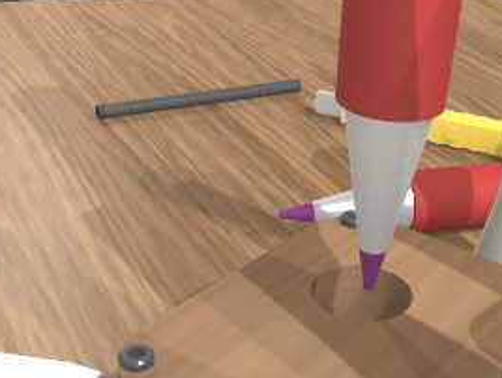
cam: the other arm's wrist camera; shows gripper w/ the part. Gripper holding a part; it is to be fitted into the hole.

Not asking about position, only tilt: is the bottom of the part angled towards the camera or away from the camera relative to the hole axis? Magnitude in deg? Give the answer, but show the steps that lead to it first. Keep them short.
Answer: If it were straight, the part would be seen about 58° from end-on
It's seen about 58° from end-on
Its top leans 58 - 58 = 0°
So: 0°
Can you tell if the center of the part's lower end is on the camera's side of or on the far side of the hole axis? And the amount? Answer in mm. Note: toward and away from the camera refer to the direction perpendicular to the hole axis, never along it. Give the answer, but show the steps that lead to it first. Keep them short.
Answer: Bottom at (368, 288), hole at (361, 291)
Gap along the axis ≈ 3.0 mm
Pushed straight in, it lands at (366, 303)
Its miss has a component of 10.5 px towards the camera
Scale that way ≈ 3.22 px/mm
Offset = 10.5 / 3.22 = 3.3 mm
So: camera's side, 3.3 mm
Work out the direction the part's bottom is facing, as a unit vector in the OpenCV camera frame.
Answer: [-0.08, 0.79, 0.60]
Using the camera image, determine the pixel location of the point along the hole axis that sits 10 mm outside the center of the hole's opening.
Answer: (367, 240)
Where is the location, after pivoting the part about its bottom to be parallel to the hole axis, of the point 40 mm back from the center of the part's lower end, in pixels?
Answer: (397, 42)
